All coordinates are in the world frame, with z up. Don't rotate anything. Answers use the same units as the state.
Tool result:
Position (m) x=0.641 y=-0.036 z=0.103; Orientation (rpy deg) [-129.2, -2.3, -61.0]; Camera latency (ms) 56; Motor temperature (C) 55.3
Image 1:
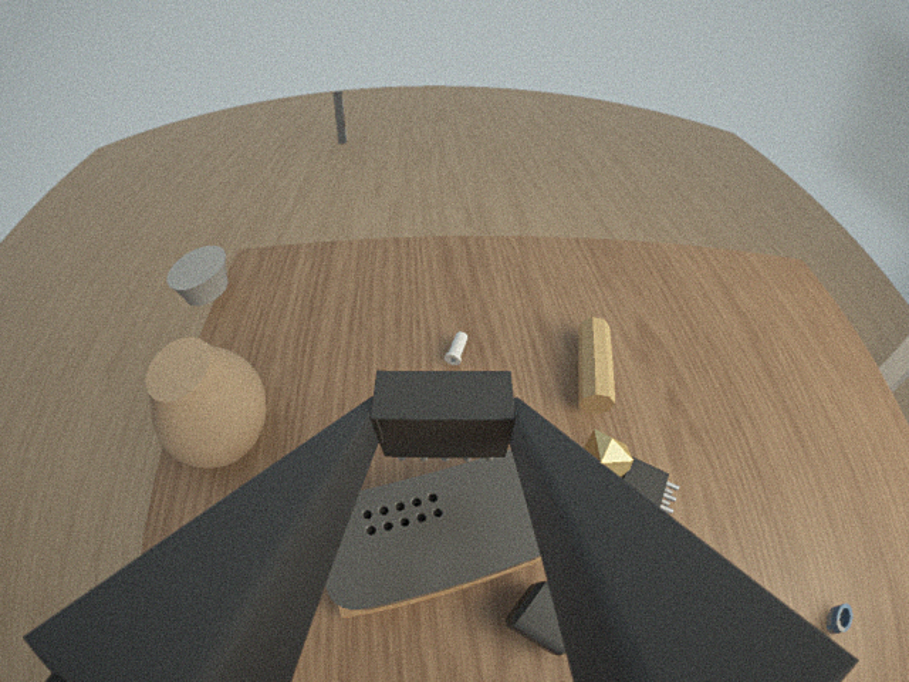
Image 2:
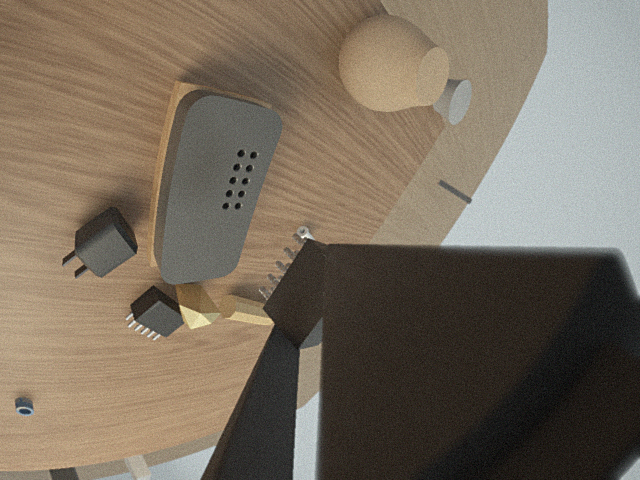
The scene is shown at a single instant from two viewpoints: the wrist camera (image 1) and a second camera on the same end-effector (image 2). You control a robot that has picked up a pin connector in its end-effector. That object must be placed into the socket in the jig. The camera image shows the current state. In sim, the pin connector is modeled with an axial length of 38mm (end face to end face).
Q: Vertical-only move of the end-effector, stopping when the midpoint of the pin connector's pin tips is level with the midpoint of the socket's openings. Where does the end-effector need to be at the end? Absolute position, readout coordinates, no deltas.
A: x=0.641 y=-0.036 z=0.056
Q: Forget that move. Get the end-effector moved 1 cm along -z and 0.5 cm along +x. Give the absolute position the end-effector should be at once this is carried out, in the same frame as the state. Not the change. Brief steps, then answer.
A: Now at x=0.641 y=-0.036 z=0.103
Move by x=0.005 y=0.000 z=-0.010
x: 0.641 + 0.005 = 0.646
y: -0.036 + 0.000 = -0.036
z: 0.103 - 0.010 = 0.093
=> x=0.646 y=-0.036 z=0.093
